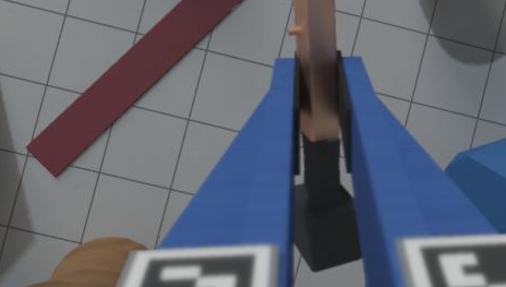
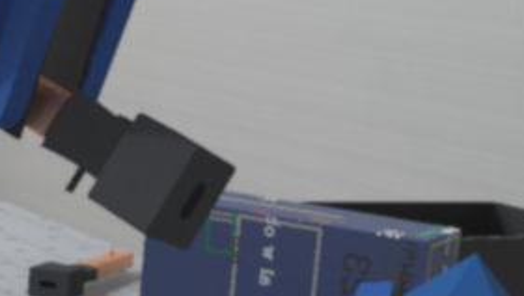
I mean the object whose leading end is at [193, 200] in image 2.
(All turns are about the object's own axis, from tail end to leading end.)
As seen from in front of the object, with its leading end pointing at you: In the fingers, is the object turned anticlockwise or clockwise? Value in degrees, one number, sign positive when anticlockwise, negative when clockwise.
-19
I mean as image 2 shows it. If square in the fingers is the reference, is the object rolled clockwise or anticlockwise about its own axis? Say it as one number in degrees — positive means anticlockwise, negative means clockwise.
-19
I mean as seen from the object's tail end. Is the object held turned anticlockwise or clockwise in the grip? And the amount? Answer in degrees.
19° anticlockwise
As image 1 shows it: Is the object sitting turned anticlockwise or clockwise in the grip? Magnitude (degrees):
19° anticlockwise
